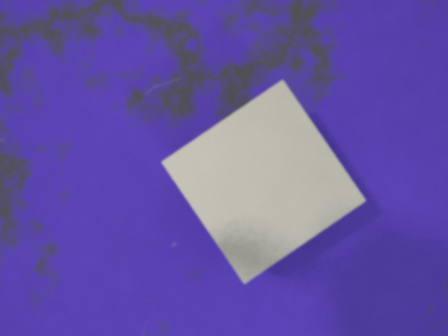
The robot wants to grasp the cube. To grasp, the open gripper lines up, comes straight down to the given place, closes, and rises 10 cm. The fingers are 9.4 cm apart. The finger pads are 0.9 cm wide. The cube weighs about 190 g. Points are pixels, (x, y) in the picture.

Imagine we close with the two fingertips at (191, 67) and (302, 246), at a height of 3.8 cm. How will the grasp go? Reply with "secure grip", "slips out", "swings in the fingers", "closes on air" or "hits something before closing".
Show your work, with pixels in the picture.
Way in: clear.
The fingers overlap it by 2.1 cm from their tips.
Width at the pads: 5.8 cm
Once gripped, the pads press on it head-on.
Weight: about 190 g
Center of mass: (261, 183), 0.1 cm horizontally from the middle of where it's gripped
The pads can hold that.
Answer: secure grip
